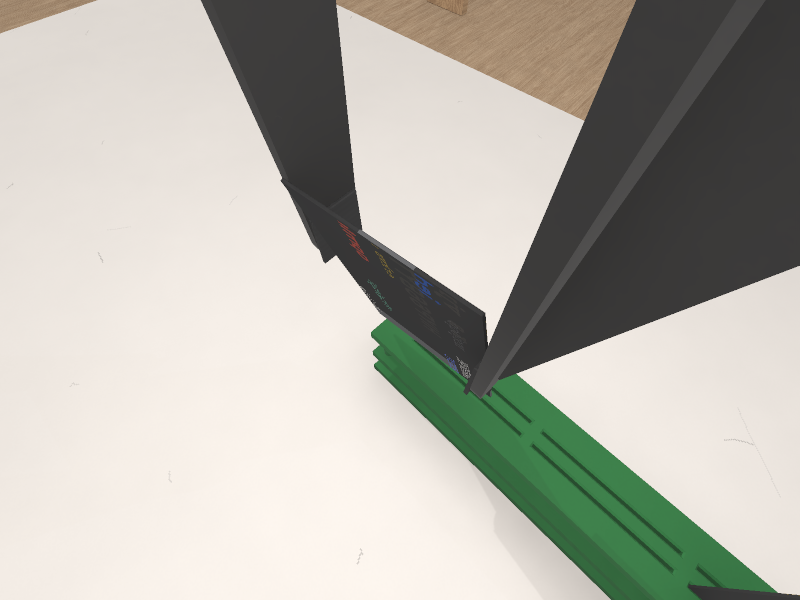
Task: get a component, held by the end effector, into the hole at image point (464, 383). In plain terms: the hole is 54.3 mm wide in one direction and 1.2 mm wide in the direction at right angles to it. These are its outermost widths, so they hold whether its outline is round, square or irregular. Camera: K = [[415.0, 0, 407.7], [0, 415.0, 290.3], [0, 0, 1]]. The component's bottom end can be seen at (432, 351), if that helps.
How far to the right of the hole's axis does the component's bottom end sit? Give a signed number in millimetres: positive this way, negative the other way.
-15
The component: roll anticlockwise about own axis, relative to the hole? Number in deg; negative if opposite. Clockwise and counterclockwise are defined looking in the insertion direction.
4
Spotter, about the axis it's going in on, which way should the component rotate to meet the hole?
Clockwise
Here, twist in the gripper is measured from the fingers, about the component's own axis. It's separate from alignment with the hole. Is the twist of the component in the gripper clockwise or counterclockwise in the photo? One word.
counterclockwise
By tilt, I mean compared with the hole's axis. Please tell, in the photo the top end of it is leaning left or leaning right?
left
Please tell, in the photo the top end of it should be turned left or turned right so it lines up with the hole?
right
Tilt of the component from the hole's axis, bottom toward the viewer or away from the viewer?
Away
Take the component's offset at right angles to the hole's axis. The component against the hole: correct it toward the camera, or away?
toward the camera
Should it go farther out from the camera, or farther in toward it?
Farther in toward the camera, 4 mm.
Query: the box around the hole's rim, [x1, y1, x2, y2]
[415, 339, 519, 433]
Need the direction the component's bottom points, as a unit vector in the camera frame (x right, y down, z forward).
[0.19, 0.39, 0.90]
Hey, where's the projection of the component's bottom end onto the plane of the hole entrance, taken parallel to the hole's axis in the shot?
(430, 362)
